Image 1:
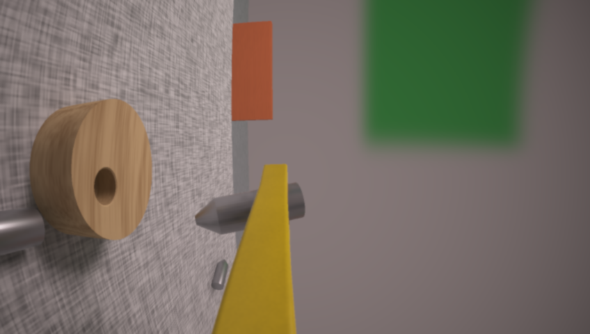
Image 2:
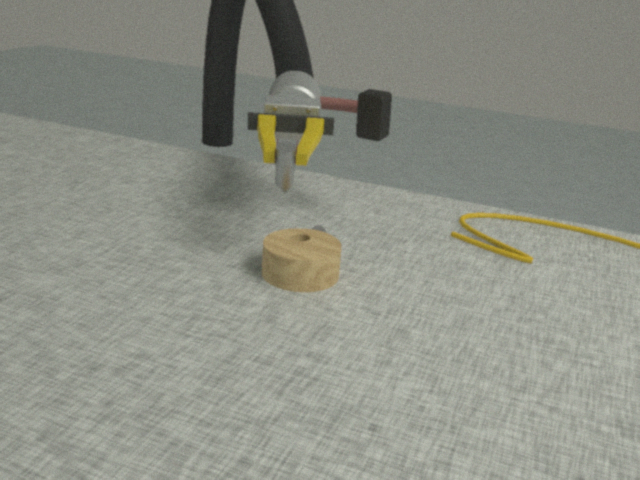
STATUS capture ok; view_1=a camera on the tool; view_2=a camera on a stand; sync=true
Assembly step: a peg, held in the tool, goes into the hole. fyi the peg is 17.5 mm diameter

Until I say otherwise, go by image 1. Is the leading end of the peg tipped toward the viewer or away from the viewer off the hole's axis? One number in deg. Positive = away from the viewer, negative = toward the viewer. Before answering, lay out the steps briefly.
If it were straight, the peg would be seen about 69° from end-on
It's seen about 85° from end-on
Its back end leans 85 - 69 = 16° away from the viewer, so its leading end points toward the viewer
Answer: -16
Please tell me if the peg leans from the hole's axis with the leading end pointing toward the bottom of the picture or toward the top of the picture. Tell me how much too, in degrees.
down, 11°
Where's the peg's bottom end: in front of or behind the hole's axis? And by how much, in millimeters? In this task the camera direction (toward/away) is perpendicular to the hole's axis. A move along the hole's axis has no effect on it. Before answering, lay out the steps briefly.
Image 1: leading end at (195, 220), hole at (106, 186)
Image 2: leading end at (284, 190), hole at (300, 237)
Let g be the gap along the axis, d the offset away from image 1's camera, and s the offset downward in image 1
s ≈ 14.6 mm
In image 1 it looks 41.0 mm out along the axis: 0.78 g + 0.62 d - 0.04 s = 41.0
In image 2 it looks 42.0 mm out along the axis: 0.92 g - 0.32 d + 0.23 s = 42.0
Solving: g = 45.4 mm, d = 9.9 mm
Answer: behind, 9.9 mm
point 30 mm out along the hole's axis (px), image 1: (157, 187)
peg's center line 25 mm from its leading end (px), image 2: (285, 169)
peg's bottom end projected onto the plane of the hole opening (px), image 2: (282, 236)
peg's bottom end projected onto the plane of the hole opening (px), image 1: (116, 216)
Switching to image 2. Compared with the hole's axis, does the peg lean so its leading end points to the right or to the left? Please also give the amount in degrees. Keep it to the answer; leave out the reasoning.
0°
